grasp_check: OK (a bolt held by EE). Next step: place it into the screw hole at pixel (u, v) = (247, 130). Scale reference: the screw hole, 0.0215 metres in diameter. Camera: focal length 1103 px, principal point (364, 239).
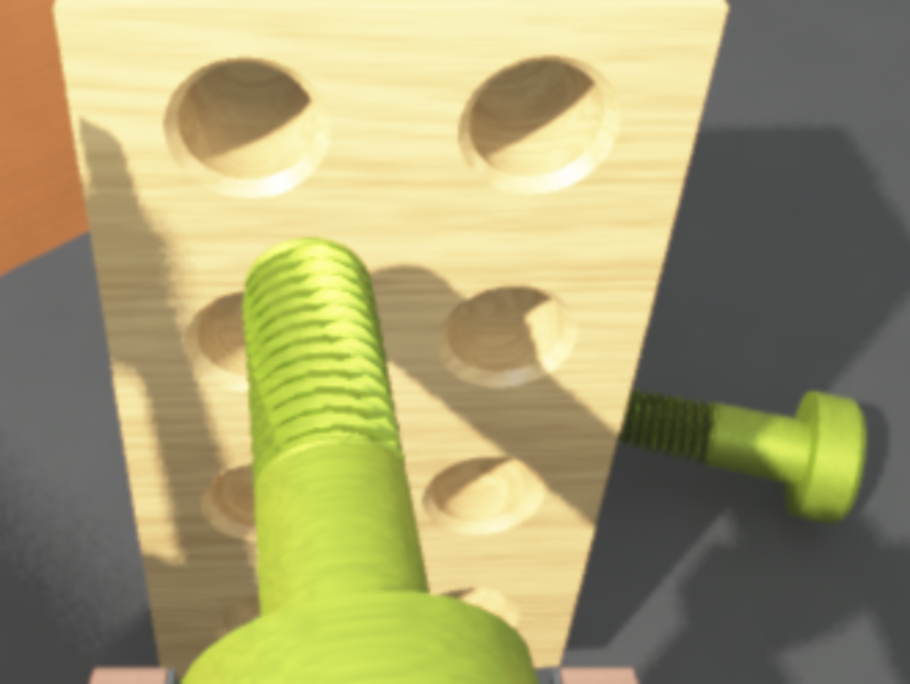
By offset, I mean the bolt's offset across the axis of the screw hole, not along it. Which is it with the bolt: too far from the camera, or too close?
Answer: Too far from the camera, 17.9 mm.

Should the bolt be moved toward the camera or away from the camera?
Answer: toward the camera

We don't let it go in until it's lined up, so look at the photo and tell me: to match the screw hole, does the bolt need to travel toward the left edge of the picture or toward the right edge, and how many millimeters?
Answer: Toward the left edge, 9.1 mm

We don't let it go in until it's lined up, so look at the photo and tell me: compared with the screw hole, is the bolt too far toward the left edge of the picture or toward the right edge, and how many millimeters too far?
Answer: Toward the right edge, 9.1 mm

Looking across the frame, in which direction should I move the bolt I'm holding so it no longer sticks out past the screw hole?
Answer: To the left.

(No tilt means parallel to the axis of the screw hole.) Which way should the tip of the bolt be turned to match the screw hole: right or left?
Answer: Right

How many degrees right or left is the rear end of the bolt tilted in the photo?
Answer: 3° right.
